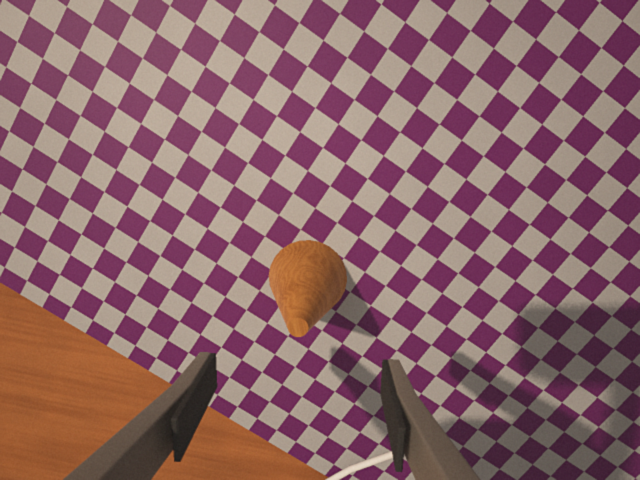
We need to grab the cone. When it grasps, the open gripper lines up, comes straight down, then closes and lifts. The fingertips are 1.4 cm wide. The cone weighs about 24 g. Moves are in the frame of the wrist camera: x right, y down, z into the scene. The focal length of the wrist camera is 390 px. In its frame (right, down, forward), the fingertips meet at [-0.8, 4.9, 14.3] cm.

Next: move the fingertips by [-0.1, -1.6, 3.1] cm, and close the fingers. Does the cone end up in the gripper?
Yes.

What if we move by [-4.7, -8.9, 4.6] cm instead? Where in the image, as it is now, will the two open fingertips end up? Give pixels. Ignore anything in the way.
[145, 155] and [269, 158]

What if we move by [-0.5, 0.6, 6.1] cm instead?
[239, 341] and [353, 345]

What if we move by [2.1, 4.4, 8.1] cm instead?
[290, 399] and [395, 403]

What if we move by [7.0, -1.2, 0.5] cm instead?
[404, 334] and [565, 340]

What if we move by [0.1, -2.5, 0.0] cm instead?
[218, 301] and [382, 306]

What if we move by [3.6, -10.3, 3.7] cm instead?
[315, 119] and [445, 122]

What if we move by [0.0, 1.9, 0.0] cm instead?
[217, 421] and [381, 428]

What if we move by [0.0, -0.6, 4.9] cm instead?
[243, 325] and [365, 329]
